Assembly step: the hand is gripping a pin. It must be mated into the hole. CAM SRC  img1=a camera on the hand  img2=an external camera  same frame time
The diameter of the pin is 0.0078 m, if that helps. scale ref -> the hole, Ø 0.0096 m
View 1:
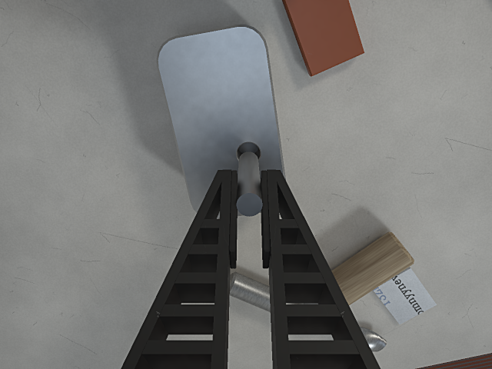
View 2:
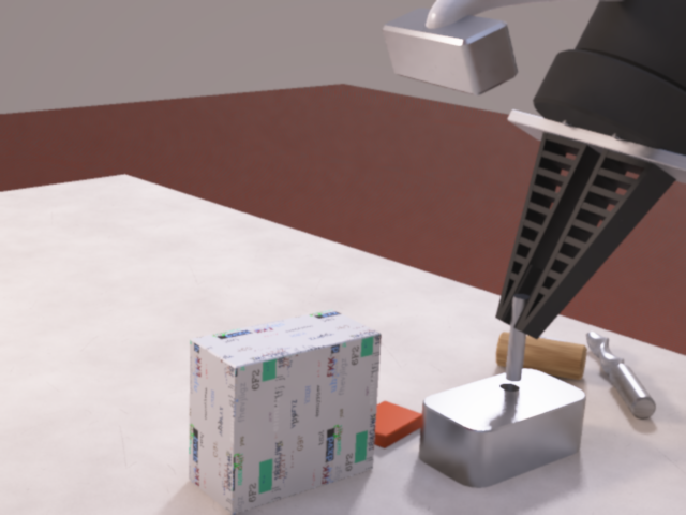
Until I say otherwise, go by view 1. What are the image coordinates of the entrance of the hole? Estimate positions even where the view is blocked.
[248, 153]
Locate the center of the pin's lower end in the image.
[248, 160]
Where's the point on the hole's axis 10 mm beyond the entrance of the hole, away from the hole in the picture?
[248, 161]
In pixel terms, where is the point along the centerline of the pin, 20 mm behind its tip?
[248, 179]
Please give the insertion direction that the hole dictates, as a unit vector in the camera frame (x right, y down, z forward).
[0.00, -0.38, 0.93]
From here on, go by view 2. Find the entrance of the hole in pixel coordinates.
[509, 387]
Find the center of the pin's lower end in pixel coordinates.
[513, 378]
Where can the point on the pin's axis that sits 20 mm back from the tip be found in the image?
[517, 339]
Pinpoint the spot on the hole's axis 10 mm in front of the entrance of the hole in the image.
[511, 367]
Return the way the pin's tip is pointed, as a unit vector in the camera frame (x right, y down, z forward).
[-0.05, 0.96, 0.29]
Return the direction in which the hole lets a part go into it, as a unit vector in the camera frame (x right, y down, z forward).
[-0.05, 0.96, 0.29]
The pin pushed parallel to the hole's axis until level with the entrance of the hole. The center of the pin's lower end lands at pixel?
[512, 386]
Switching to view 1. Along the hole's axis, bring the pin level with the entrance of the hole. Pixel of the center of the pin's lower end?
[248, 157]
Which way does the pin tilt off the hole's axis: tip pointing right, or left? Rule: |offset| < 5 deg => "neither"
neither
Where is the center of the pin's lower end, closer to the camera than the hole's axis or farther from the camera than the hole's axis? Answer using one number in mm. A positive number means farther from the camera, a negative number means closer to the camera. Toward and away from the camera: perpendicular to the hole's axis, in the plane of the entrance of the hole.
1.7
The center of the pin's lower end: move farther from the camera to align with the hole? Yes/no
No
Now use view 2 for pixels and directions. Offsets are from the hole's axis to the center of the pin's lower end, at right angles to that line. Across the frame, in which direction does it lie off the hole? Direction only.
right
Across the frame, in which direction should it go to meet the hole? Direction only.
left
